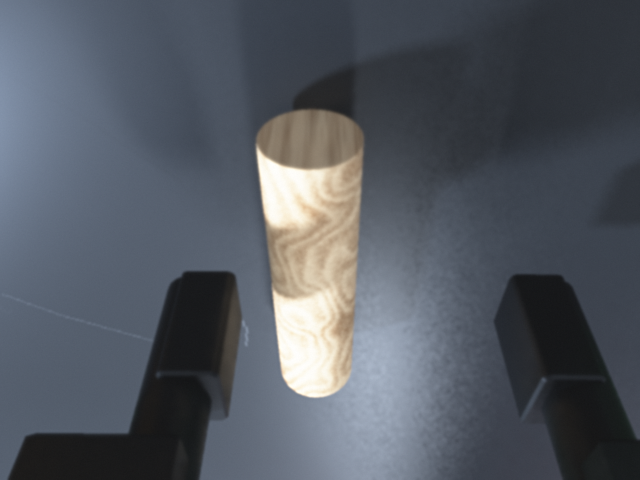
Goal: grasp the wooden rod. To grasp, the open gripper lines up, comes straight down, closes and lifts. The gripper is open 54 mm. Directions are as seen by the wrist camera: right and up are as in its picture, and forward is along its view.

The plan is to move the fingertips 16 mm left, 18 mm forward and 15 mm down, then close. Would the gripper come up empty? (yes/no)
yes

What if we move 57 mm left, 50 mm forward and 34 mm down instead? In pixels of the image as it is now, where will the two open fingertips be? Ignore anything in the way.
(74, 394) and (255, 396)

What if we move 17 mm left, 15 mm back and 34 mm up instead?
(131, 113) and (433, 116)
